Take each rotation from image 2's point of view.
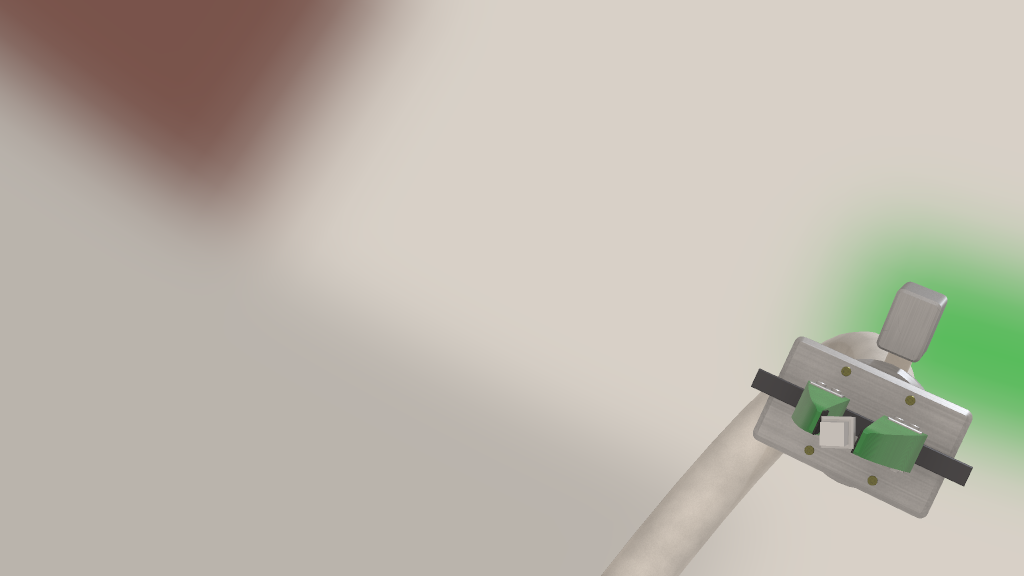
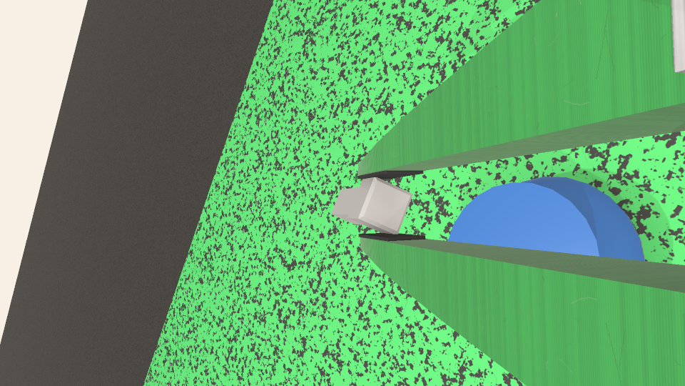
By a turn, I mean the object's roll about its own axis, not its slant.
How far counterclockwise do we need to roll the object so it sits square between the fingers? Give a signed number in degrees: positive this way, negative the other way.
24
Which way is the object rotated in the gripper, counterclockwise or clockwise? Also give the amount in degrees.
24 degrees clockwise
